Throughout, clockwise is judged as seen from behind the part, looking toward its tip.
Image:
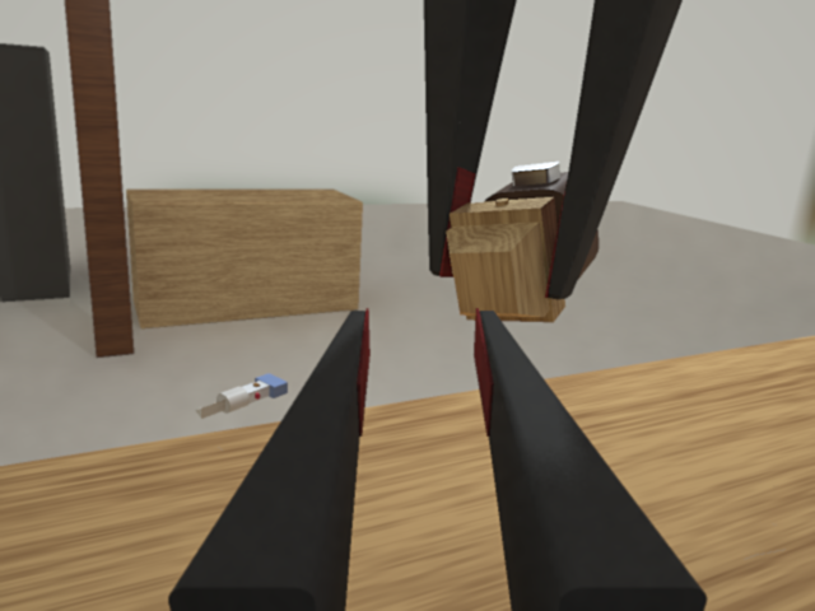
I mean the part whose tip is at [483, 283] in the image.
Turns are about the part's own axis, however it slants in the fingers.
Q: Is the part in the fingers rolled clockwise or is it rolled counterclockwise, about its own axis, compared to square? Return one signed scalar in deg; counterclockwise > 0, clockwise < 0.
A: -11
